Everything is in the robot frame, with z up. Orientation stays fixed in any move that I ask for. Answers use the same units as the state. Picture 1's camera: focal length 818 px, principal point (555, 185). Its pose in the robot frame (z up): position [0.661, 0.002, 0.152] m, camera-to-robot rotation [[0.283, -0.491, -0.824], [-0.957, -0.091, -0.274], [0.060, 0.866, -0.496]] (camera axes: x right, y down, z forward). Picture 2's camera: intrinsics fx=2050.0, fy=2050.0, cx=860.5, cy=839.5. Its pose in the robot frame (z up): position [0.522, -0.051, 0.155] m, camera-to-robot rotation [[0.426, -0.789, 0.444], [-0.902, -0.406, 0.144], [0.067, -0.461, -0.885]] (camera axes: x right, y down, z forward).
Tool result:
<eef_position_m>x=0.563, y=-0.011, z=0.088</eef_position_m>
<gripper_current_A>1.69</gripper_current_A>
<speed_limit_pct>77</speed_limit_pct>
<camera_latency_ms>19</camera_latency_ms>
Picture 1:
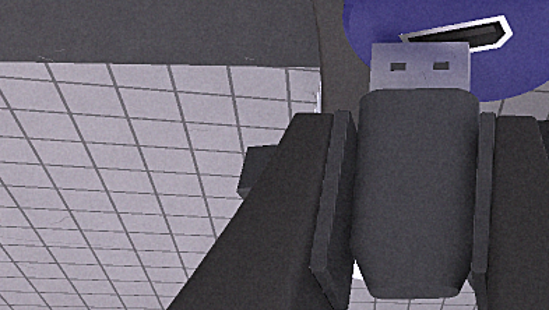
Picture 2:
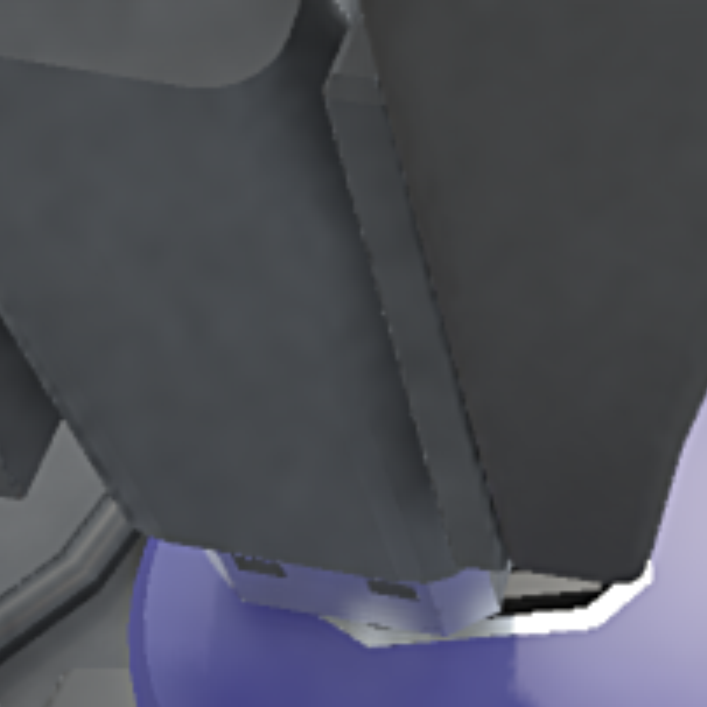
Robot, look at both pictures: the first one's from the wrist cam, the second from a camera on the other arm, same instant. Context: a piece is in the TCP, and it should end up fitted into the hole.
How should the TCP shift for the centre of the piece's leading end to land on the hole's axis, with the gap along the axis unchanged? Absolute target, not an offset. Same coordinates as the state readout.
x=0.566, y=-0.016, z=0.088

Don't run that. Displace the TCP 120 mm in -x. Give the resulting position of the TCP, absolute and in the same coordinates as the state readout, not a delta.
x=0.443, y=-0.011, z=0.088
